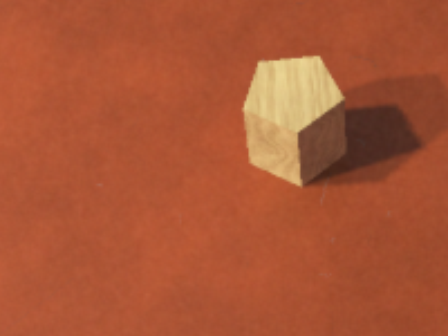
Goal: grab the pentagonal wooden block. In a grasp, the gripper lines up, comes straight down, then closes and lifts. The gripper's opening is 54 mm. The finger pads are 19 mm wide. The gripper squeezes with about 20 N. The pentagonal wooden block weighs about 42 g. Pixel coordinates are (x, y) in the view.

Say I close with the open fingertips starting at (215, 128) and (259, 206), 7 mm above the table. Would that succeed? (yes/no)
no
